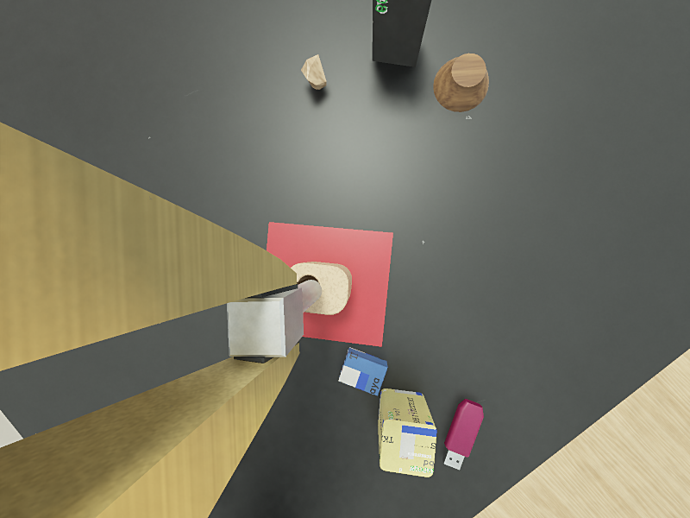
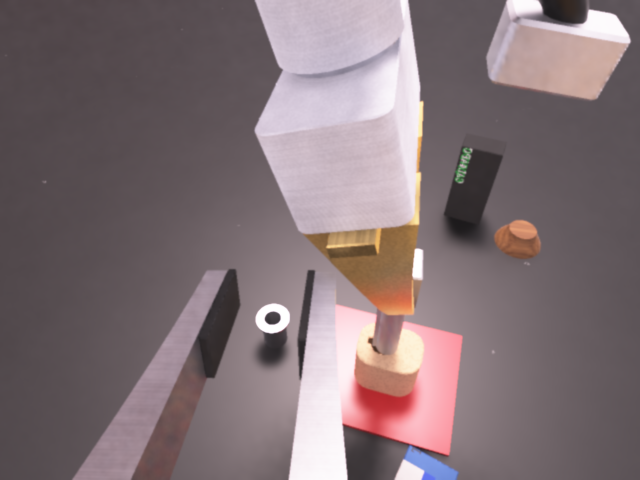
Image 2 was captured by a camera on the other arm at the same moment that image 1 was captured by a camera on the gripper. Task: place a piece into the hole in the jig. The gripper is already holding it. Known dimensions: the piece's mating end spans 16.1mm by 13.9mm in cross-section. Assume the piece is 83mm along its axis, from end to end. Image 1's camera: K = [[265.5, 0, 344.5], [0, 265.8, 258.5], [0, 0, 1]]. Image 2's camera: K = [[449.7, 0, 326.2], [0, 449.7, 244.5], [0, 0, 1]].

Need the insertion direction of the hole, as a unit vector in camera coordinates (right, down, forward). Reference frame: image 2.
[0.00, 0.67, 0.74]
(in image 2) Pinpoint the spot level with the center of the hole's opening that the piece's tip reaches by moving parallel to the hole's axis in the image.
(386, 347)
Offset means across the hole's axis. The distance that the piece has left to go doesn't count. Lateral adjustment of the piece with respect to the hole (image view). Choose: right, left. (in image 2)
Left
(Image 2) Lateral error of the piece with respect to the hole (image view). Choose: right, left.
Right
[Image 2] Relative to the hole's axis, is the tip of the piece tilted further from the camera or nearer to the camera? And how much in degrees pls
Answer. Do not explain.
1° further
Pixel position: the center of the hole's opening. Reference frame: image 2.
(382, 343)
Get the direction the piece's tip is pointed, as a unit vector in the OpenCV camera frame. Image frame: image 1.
[0.10, -0.03, 0.99]
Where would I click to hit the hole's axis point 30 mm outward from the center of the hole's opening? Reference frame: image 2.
(387, 317)
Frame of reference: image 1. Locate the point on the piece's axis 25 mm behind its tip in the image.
(300, 297)
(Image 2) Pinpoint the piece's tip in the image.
(386, 345)
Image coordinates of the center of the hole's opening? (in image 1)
(308, 286)
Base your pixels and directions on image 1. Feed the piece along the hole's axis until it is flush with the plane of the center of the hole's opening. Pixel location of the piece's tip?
(312, 290)
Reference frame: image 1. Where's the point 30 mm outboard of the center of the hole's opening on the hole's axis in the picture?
(294, 293)
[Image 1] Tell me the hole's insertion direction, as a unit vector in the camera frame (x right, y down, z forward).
[0.09, -0.02, 1.00]
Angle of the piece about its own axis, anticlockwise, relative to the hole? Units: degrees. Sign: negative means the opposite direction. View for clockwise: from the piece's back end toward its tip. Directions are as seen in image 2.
+7
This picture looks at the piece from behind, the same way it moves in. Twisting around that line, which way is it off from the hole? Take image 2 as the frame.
Counterclockwise.
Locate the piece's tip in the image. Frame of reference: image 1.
(311, 290)
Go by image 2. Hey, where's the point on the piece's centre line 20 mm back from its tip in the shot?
(390, 328)
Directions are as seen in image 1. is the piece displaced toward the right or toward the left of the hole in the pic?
toward the right
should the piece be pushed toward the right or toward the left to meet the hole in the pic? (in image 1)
toward the left
